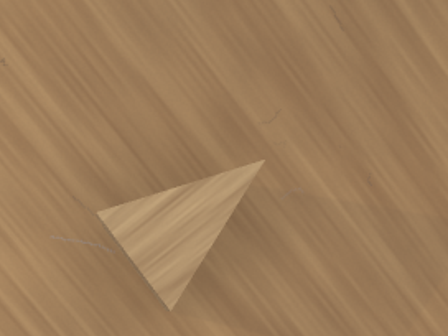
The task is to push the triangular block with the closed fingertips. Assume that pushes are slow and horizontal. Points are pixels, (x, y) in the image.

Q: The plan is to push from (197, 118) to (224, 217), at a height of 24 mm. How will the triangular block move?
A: It slides, and turns clockwise by about 35° (seen from above).
